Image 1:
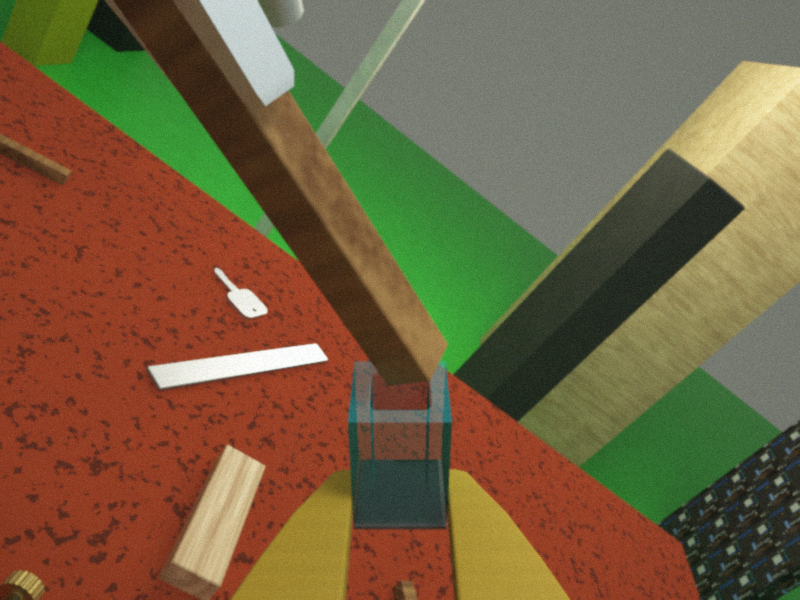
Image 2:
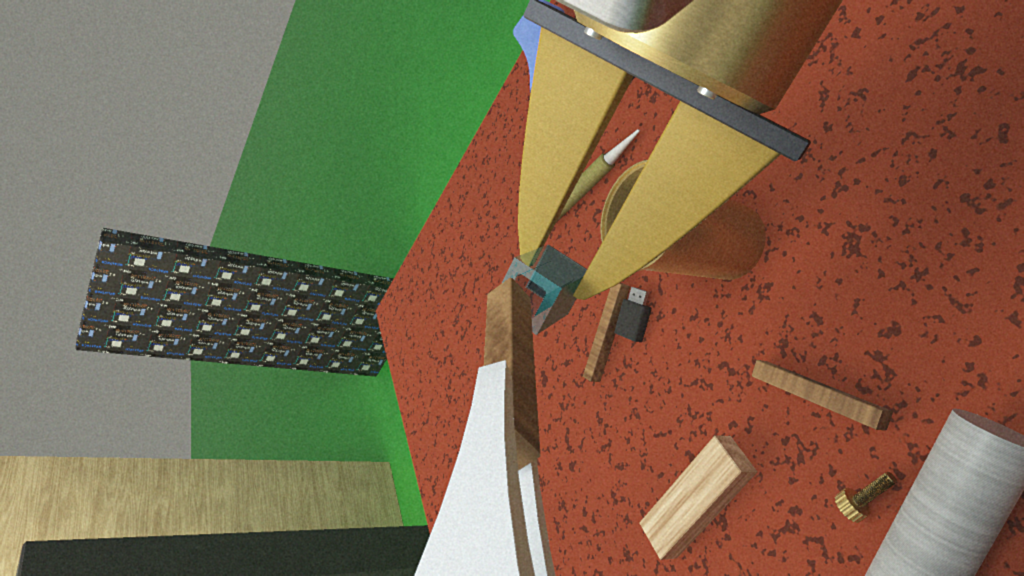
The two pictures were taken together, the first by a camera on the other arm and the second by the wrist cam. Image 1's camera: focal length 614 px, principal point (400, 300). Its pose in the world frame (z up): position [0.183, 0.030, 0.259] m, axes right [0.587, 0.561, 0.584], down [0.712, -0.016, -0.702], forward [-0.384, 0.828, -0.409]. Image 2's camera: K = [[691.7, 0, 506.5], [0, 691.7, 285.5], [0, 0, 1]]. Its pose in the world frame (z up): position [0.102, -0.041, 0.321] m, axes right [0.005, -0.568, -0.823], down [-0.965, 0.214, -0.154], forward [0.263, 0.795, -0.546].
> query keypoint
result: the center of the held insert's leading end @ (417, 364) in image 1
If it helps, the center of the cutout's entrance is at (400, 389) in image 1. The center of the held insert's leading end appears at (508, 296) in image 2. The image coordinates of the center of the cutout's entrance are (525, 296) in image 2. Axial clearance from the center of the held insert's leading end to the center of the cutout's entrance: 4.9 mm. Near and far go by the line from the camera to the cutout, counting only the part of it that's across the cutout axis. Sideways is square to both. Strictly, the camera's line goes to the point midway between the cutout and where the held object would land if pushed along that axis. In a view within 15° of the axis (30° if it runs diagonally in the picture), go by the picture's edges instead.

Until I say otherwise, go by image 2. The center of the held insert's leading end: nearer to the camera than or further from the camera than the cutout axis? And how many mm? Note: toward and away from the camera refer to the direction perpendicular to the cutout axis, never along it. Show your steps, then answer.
Image 2: tip at (508, 296), cutout at (525, 296)
Image 1: tip at (417, 364), cutout at (400, 389)
Let g be the gap along the axis, d the offset away from image 2's camera, and s the offset downward in image 2
s ≈ -2.1 mm
In image 2 it looks 4.4 mm out along the axis: 0.48 g + 0.88 d + 0.01 s = 4.4
In image 1 it looks 4.4 mm out along the axis: 0.79 g + 0.52 d + 0.33 s = 4.4
Solving: g = 4.9 mm, d = 2.4 mm
Answer: 2.4 mm further
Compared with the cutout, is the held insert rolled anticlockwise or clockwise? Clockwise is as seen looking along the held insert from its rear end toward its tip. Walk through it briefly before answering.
Across its tip, its midline runs from (496, 305) to (521, 287)
Matched to the cutout, that would run from (502, 309) to (515, 283)
So it's rolled about 26° clockwise
Answer: clockwise
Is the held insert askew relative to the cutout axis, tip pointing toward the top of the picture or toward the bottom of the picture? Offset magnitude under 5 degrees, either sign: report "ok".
up
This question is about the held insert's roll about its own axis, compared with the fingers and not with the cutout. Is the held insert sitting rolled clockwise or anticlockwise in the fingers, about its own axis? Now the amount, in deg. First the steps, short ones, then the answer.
Across its tip, its midline runs from (496, 305) to (521, 287)
Square in the fingers, that would run from (493, 301) to (524, 292)
So it's rolled about 21° anticlockwise
Answer: 21 degrees anticlockwise
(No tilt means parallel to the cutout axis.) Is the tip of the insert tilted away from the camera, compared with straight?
Yes
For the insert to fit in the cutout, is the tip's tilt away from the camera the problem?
Yes
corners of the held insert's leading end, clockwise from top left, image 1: (406, 349), (448, 342), (429, 381), (385, 386)
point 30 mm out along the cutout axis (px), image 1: (400, 231)
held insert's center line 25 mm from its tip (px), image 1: (340, 248)
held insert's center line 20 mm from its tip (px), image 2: (509, 331)
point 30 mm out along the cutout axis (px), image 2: (476, 321)
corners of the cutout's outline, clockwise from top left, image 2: (518, 273), (546, 291), (532, 319), (504, 301)
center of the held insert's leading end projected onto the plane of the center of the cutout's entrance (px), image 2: (516, 293)
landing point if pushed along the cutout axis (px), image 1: (417, 387)
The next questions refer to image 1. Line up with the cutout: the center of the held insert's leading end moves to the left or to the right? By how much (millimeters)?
3.0 mm left
